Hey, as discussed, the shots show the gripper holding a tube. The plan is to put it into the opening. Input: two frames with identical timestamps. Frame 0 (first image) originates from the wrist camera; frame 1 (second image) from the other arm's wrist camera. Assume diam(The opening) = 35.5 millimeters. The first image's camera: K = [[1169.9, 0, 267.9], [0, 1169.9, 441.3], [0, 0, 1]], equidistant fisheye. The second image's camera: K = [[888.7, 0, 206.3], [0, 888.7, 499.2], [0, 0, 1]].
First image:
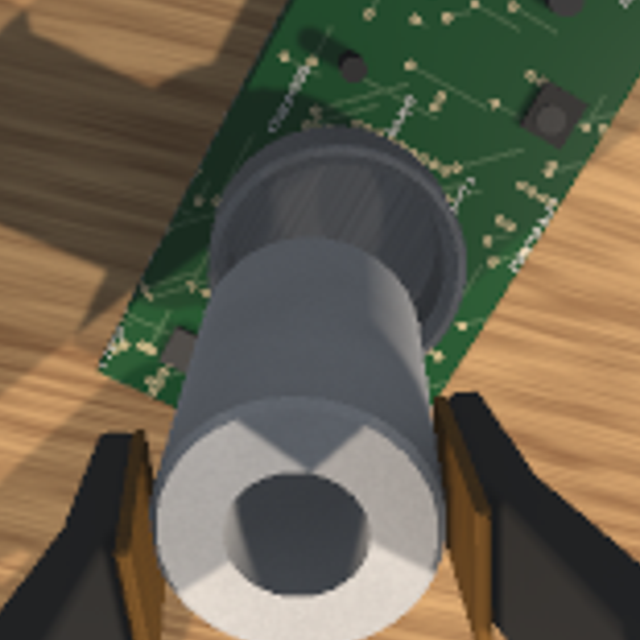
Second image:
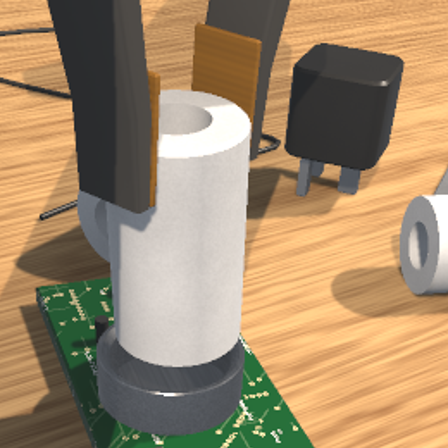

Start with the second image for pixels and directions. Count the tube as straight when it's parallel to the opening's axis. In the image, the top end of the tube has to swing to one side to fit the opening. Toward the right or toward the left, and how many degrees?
Toward the right, 2.1°

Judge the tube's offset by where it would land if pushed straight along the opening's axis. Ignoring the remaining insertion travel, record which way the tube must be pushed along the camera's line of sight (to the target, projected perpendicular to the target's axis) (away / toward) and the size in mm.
Away, 8.3 mm

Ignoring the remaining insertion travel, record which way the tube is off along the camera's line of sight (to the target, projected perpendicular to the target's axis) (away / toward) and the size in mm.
Toward, 8.3 mm

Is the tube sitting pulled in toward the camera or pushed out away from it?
Pulled in toward the camera, 8.3 mm.

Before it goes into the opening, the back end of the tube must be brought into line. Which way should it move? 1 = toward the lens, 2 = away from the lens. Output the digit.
2

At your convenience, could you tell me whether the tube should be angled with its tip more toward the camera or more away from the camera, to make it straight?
Toward

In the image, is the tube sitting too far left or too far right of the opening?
Right
